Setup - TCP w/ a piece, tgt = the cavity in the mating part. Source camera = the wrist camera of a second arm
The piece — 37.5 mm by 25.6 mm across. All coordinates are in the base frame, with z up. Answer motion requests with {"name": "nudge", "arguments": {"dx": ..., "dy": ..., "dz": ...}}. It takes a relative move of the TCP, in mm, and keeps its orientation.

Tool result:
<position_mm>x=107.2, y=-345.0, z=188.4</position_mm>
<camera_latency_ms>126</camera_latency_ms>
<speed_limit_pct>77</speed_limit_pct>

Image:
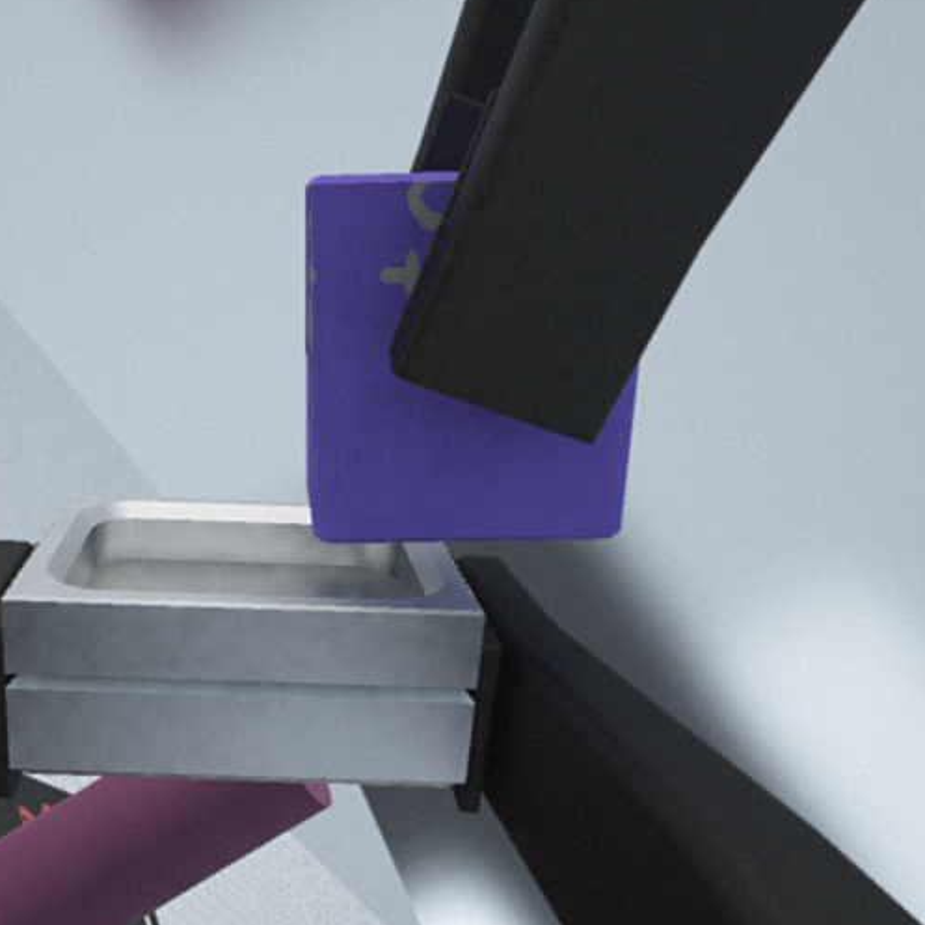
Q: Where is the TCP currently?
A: x=107.2, y=-345.0, z=188.4
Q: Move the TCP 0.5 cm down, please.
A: {"name": "nudge", "arguments": {"dx": 0.0, "dy": 0.0, "dz": -5.0}}
